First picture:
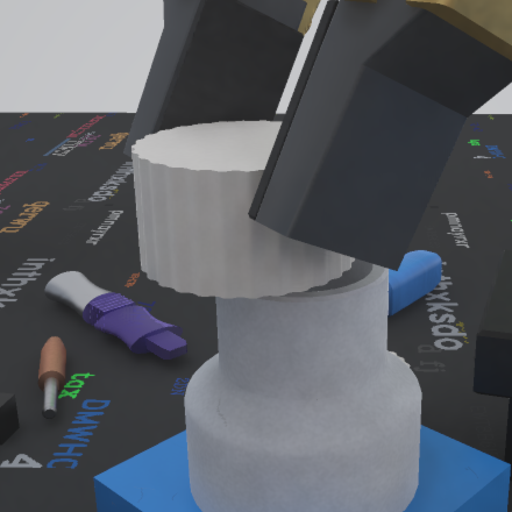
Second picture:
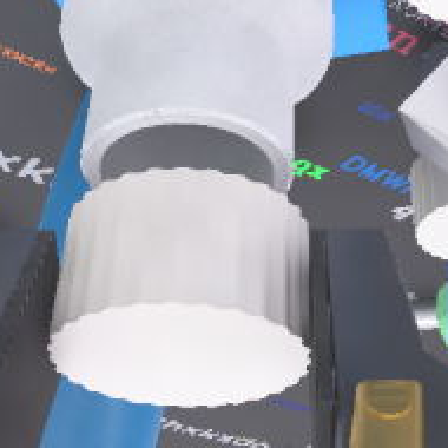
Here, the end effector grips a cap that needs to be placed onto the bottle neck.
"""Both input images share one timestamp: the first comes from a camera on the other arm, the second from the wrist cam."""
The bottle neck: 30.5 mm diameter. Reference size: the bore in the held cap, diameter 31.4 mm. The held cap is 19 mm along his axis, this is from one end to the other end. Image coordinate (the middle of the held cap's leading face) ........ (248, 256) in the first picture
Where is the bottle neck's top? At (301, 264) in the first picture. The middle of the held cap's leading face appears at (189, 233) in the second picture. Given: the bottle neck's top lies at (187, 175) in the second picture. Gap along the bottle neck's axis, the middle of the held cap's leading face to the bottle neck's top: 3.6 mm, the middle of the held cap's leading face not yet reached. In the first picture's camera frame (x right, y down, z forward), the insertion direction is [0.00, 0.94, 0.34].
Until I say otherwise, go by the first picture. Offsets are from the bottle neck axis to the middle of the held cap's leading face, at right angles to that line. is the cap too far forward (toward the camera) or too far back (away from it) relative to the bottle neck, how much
too far forward, 5.1 mm
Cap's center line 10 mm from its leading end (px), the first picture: (246, 199)
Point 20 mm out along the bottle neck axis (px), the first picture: (300, 153)
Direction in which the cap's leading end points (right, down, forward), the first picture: [0.00, 0.94, 0.34]
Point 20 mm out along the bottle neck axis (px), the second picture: (177, 305)
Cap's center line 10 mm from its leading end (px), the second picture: (185, 295)
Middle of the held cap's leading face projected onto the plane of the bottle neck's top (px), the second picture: (191, 212)
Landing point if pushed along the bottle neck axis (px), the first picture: (249, 276)
